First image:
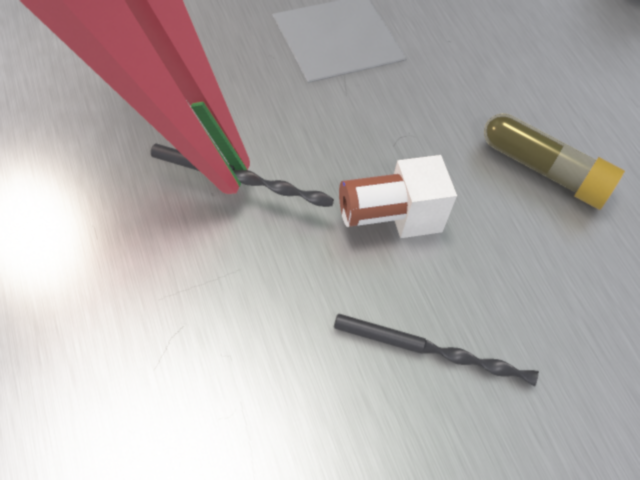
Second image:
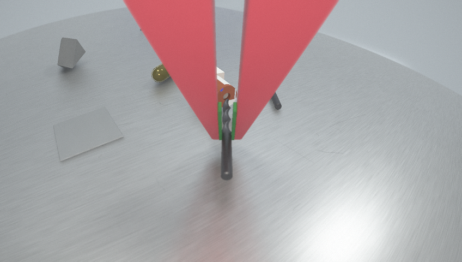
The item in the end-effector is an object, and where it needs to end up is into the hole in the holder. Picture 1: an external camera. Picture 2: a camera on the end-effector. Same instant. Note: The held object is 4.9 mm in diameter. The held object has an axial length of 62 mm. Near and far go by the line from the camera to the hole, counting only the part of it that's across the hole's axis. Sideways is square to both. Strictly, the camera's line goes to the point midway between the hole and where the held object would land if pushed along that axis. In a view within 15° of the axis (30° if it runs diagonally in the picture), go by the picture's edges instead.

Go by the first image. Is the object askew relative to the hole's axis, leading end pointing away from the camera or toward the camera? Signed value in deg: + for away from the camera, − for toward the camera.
-18.7
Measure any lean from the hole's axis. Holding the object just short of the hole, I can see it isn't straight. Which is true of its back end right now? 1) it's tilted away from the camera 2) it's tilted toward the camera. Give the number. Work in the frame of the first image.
1
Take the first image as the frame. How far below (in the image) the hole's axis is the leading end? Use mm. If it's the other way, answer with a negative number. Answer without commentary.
-1
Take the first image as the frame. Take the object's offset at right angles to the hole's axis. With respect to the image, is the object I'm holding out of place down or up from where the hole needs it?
up
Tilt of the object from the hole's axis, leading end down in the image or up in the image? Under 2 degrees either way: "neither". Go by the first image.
down
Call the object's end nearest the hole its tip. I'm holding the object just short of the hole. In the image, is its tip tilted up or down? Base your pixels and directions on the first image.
Down
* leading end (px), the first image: (332, 202)
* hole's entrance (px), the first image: (344, 203)
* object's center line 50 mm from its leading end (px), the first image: (187, 159)
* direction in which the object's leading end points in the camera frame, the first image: [0.95, 0.29, -0.10]
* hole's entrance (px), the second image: (226, 96)
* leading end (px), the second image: (226, 101)
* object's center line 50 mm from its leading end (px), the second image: (226, 157)
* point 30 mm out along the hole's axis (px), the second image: (255, 120)
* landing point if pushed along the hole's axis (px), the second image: (223, 99)
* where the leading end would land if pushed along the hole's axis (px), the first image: (342, 201)
